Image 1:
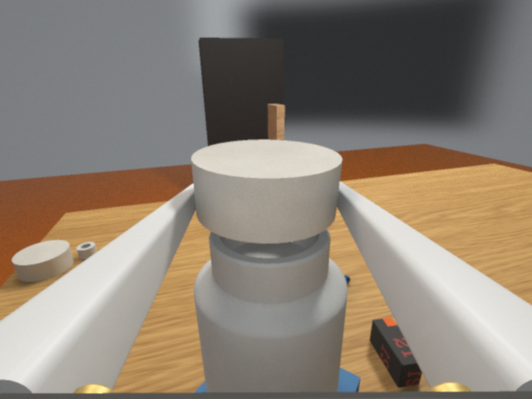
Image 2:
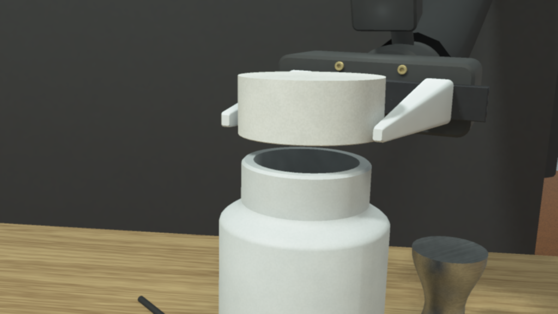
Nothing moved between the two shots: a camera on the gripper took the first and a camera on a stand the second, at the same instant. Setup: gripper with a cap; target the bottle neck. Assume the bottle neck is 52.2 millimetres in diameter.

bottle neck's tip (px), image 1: (269, 231)
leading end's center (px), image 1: (265, 208)
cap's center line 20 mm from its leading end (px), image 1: (266, 162)
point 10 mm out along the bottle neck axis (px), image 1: (268, 210)
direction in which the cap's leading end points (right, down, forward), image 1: [0.00, 0.92, 0.39]
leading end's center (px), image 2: (310, 133)
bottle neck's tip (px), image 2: (306, 160)
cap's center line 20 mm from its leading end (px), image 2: (311, 83)
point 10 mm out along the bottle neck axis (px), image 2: (307, 135)
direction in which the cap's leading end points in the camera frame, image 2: [-0.01, 0.98, 0.19]
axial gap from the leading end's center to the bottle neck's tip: 11 mm
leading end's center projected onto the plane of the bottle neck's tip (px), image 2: (309, 160)
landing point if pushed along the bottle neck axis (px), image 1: (266, 231)
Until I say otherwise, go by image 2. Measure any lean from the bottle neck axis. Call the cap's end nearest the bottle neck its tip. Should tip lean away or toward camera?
away
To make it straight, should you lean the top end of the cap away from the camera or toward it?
toward
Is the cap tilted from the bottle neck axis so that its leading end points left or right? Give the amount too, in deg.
right, 1°
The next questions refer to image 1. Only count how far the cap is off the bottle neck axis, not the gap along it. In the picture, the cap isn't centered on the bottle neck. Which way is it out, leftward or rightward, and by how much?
Leftward, 1 mm
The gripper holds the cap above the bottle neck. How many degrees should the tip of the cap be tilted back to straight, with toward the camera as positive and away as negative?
+2°
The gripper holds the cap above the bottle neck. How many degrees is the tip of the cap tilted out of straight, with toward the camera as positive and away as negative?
-2°
